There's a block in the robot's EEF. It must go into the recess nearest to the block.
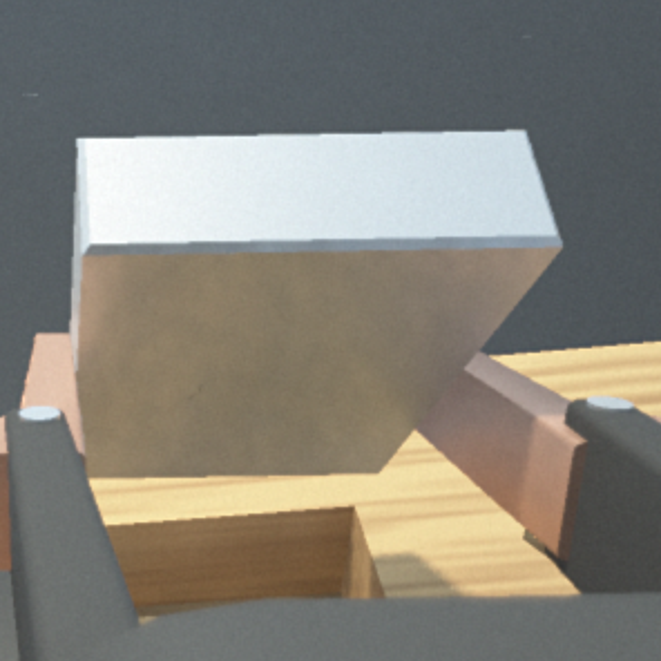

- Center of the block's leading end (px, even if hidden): (219, 435)
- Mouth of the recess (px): (217, 561)
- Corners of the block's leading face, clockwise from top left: (73, 400), (356, 395), (370, 471), (76, 476)
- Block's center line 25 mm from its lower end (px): (244, 368)
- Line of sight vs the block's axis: 26°
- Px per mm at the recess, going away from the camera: 4.0
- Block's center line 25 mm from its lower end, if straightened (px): (221, 323)
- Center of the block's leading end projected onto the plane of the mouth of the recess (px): (216, 555)
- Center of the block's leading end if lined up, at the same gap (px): (220, 441)
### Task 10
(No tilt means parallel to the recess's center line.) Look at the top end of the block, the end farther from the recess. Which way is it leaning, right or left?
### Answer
Right
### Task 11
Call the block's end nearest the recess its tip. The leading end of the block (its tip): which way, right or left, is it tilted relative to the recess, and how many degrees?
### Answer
Left, 8°
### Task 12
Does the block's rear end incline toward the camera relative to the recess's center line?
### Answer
Yes
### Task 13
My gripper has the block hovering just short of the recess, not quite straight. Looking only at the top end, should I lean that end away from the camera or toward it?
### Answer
Away from the camera.
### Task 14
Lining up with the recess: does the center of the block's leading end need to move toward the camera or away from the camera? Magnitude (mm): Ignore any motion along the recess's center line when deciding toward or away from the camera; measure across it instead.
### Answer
2 mm toward
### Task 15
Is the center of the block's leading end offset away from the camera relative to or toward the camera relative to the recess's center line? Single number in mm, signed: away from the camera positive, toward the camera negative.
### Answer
2
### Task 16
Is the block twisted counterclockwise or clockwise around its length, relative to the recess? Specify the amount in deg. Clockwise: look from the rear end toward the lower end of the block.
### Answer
1° clockwise
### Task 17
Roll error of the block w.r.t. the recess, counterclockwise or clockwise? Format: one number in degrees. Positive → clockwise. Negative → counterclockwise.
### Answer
1
